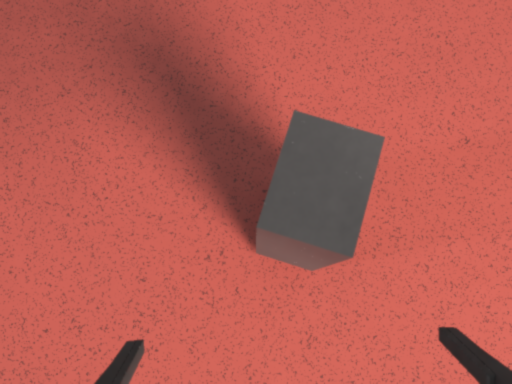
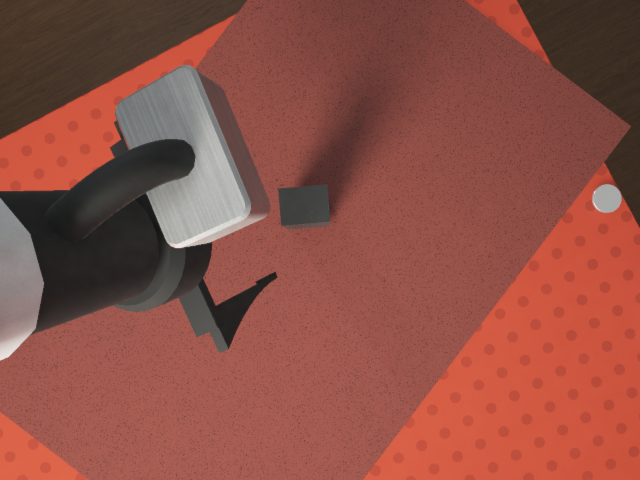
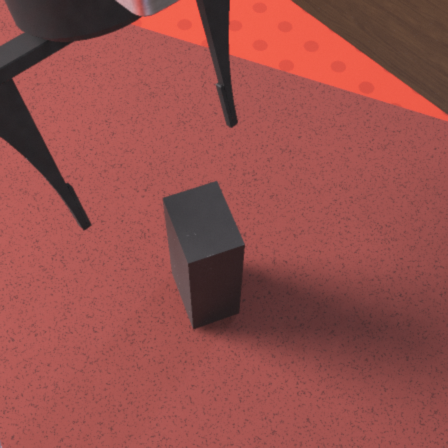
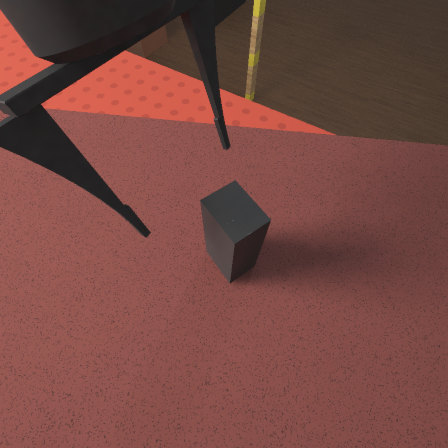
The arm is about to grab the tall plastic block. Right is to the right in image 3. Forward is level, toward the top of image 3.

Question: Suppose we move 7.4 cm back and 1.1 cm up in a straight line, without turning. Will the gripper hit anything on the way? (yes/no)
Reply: yes
